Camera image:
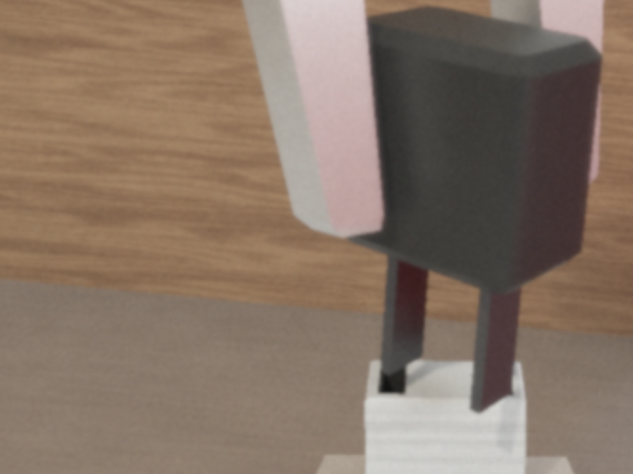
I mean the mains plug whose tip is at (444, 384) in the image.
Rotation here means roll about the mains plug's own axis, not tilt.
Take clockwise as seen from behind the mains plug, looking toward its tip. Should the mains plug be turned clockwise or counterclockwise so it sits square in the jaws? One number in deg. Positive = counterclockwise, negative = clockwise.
-23
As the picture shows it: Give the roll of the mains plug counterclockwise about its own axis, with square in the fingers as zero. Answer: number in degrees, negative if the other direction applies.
23
